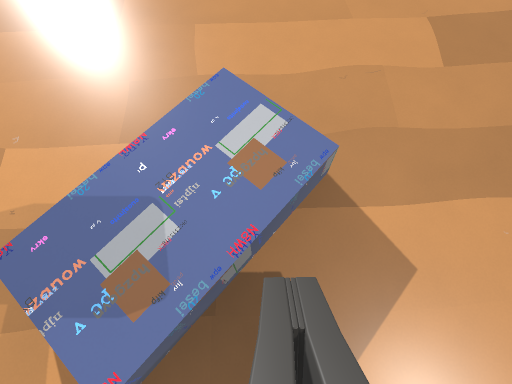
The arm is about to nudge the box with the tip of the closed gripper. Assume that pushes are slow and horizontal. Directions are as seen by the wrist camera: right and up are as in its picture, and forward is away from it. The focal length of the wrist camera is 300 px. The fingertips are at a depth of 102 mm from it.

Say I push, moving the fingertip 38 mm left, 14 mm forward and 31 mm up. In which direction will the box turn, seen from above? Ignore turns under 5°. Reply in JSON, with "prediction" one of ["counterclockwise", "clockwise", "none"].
{"prediction": "none"}
